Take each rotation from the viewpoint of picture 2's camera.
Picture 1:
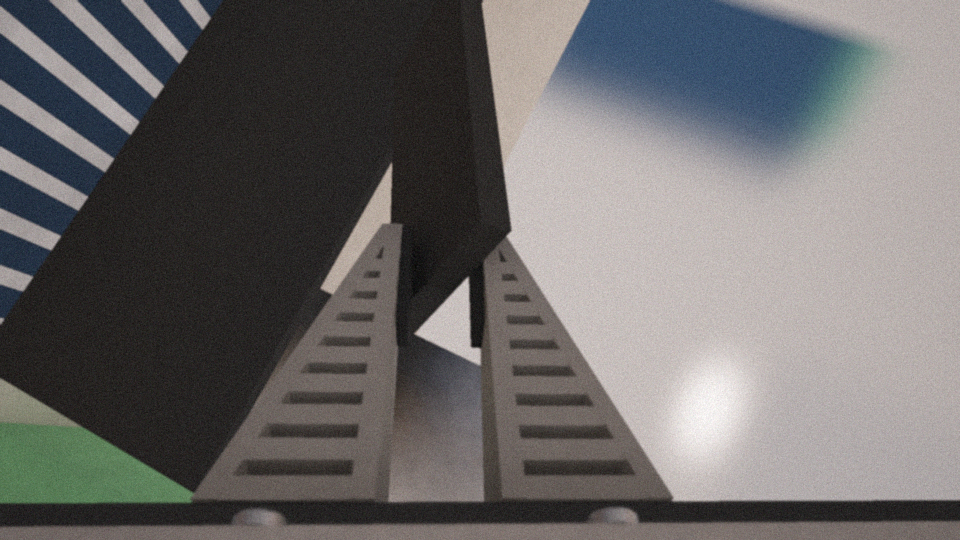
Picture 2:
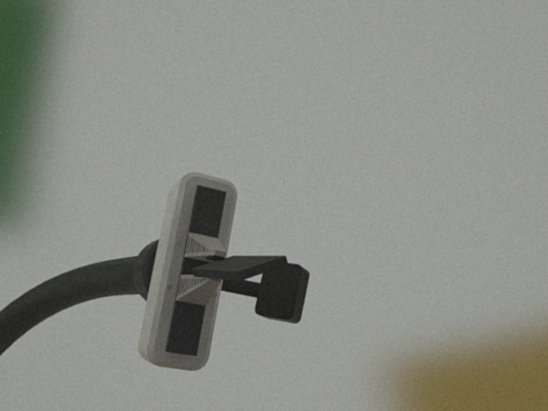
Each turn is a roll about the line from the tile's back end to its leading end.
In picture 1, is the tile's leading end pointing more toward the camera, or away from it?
away
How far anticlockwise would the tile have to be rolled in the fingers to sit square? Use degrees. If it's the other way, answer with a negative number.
-27.6
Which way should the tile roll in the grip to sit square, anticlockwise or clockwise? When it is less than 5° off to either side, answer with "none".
clockwise
